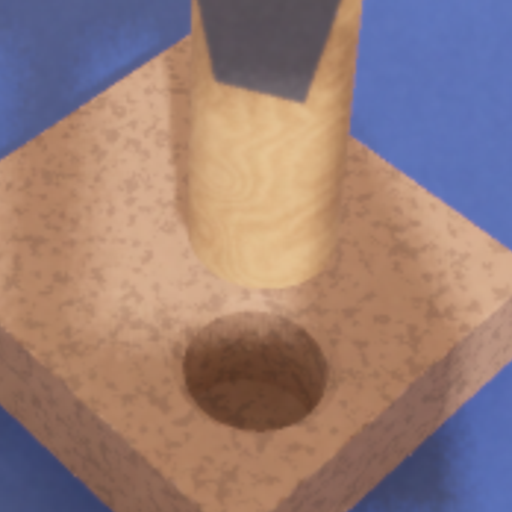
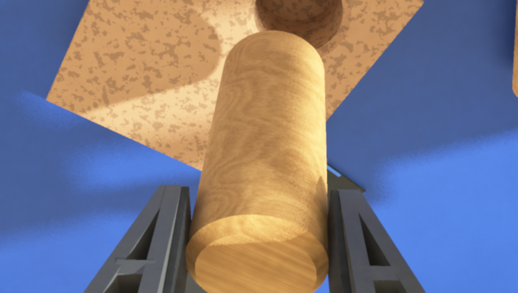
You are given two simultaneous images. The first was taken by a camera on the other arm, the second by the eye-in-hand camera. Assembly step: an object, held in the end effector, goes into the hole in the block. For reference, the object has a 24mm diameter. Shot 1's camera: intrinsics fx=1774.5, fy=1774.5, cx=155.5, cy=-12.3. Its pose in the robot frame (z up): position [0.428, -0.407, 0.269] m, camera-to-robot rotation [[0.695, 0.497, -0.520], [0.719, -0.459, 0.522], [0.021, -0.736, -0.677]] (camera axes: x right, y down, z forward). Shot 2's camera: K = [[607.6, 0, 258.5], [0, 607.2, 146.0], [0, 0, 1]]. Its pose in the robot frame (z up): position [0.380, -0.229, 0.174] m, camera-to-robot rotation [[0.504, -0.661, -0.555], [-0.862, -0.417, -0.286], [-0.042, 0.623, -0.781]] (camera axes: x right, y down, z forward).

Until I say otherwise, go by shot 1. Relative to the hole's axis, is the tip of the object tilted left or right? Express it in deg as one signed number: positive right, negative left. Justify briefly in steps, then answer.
Tip at (262, 238)
30 mm back along its center line: (270, 103)
If it were straight, that would be at (275, 108)
The difference has a component of 5.1 px left
At about 6.79 px/mm, that's 5.1 / 6.79 = 0.8 mm
Its rear end leans asin(0.8 / 30) = 2° that way, so its tip points right
=> 2
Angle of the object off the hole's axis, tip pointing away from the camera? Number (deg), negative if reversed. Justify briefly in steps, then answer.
If it were straight, the object would be seen about 40° from end-on
It's seen about 41° from end-on
Its rear end leans 41 - 40 = 1° away from the camera, so its tip points toward the camera
=> -1
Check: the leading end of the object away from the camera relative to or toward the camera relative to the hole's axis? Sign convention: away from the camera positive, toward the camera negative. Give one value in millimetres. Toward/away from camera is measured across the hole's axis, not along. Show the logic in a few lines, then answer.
Shot 1: tip at (262, 238), hole at (256, 362)
Shot 2: tip at (274, 70), hole at (298, 17)
Let g be the gap along the axis, d the offset away from shot 1's camera, and s the offset to the right in shot 1
s ≈ -0.9 mm
In shot 1 it looks 19.3 mm out along the axis: 0.58 g + 0.81 d = 19.3
In shot 2 it looks -6.0 mm across the axis (right is positive): -1.0 d - 0.1 s = -6.0
Solving: g = 24.8 mm, d = 6.1 mm
=> 6.1
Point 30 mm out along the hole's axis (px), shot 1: (267, 247)
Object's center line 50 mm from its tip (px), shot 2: (259, 226)
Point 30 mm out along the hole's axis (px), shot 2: (299, 76)
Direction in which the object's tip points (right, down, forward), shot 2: [0.07, -0.64, 0.76]
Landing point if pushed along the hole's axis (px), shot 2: (276, 23)
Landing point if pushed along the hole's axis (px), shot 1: (253, 331)
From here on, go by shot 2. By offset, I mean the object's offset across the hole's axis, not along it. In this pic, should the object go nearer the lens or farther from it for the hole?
Nearer
